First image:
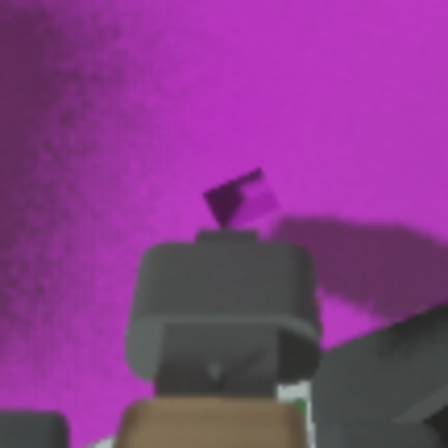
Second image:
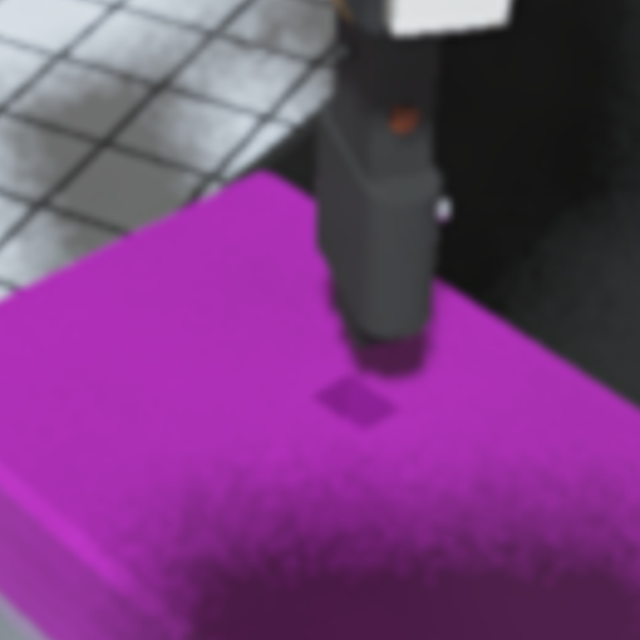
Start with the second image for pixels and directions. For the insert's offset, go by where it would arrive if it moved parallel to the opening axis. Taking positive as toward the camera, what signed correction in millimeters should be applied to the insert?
-1.1 mm
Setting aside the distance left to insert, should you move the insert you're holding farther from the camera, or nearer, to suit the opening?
Farther
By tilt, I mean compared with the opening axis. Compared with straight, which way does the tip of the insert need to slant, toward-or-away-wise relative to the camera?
Toward the camera
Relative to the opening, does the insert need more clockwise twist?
No.
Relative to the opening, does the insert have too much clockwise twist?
Yes.
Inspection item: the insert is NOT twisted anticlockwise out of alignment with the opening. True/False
True
